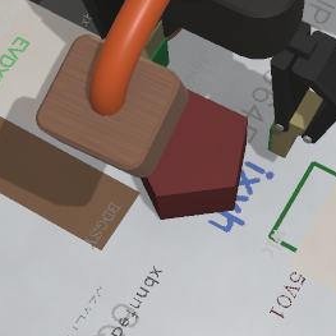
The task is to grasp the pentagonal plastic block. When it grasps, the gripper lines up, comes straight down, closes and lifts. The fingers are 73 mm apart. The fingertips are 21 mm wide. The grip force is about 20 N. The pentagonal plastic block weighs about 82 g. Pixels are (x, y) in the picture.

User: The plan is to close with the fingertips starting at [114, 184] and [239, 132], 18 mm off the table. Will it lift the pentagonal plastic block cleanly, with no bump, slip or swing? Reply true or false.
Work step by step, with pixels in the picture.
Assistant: Way in: a finger hits the pentagonal plastic block at [245, 129].
Answer: false
